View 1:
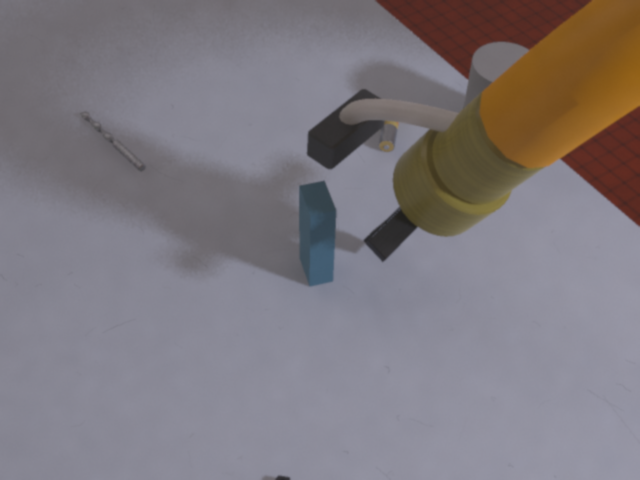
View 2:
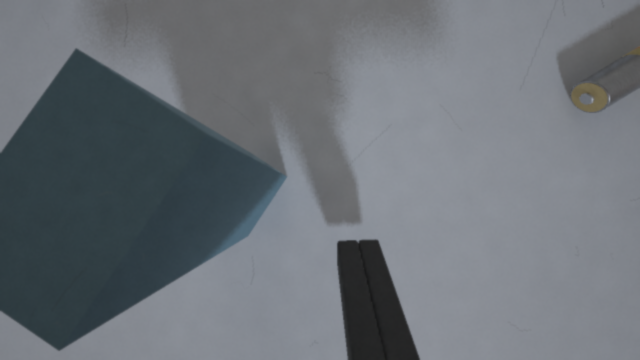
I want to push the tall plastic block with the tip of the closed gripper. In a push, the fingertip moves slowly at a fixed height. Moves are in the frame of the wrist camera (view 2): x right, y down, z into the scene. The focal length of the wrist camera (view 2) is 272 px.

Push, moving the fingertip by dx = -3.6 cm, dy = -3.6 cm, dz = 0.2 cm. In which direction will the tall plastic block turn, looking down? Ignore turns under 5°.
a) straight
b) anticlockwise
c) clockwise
b
